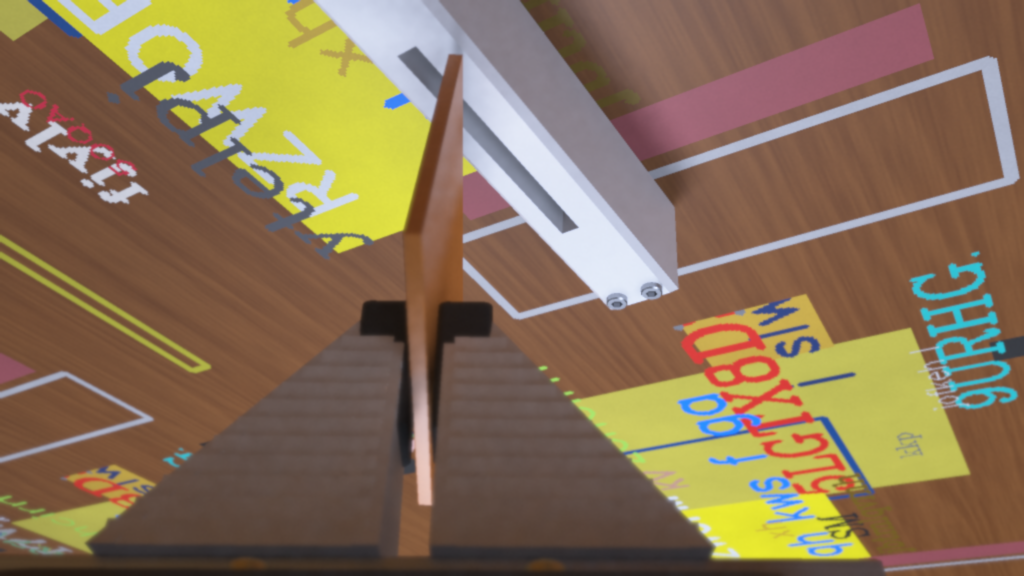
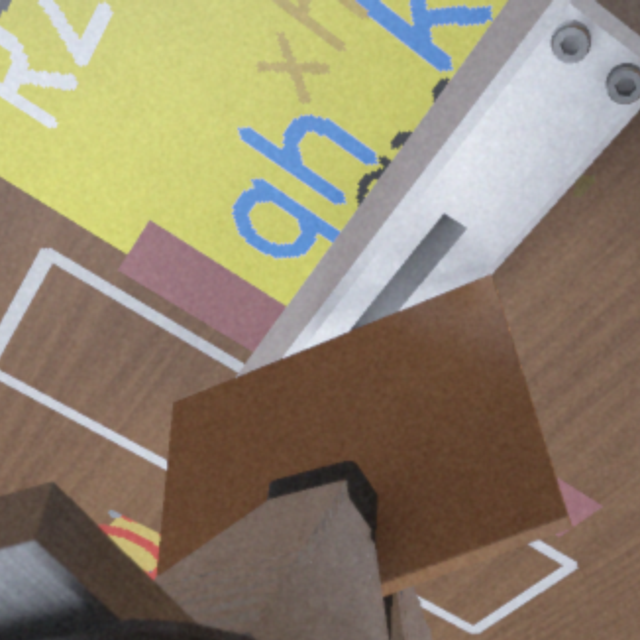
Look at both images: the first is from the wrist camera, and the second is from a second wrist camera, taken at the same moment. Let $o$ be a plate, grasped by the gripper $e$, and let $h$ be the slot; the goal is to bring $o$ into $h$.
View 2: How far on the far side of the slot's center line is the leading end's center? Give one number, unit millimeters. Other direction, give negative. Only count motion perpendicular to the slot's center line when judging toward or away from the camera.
-5.8
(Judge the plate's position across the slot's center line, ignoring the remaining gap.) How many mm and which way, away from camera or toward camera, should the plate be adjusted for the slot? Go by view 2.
5.8 mm away from the camera.
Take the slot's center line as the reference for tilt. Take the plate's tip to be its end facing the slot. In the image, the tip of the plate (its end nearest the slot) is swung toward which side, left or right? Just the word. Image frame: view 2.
left
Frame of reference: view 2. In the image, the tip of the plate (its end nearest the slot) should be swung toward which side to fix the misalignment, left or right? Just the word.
right
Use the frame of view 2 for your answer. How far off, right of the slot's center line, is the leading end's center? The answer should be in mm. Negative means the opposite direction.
-4.6
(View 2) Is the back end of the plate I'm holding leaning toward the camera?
Yes.
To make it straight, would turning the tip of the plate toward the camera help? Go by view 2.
Yes
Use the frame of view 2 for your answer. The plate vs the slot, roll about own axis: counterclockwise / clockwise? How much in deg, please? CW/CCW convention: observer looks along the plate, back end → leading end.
Clockwise, 35°
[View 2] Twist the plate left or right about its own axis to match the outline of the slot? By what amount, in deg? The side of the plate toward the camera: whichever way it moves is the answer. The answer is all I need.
Left, 35°
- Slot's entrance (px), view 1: (497, 150)
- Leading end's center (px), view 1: (456, 188)
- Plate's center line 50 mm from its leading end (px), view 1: (425, 357)
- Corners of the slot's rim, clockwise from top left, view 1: (396, 56), (415, 45), (579, 227), (562, 233)
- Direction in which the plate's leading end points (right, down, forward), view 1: [0.05, -0.63, 0.77]
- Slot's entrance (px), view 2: (361, 335)
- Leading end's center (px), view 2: (331, 344)
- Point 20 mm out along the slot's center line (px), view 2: (341, 410)
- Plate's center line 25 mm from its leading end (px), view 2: (339, 440)
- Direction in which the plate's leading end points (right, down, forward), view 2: [-0.13, -0.67, 0.73]
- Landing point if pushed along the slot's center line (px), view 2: (343, 303)
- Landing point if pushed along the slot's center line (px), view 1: (462, 149)
